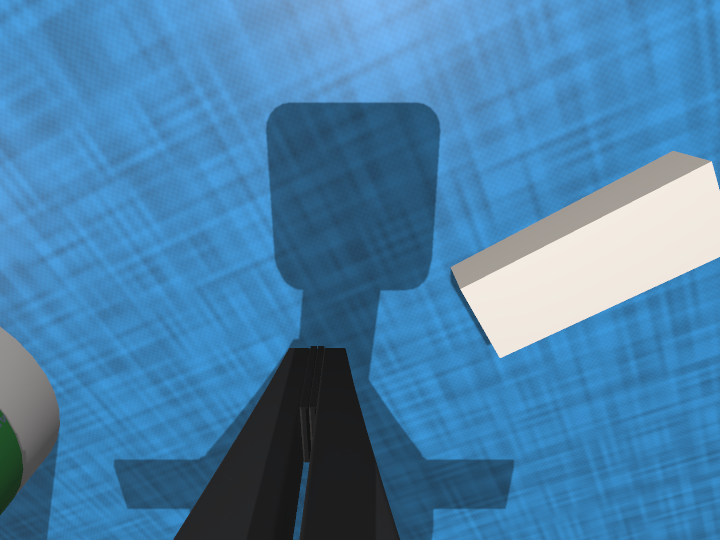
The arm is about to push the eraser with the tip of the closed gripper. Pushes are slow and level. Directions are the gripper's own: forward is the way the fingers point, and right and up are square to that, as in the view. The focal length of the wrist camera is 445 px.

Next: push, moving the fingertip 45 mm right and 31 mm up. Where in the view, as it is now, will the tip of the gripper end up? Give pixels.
(524, 252)

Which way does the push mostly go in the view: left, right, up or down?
right

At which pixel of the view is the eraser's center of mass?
(582, 259)

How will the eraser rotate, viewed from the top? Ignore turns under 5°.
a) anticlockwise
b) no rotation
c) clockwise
c
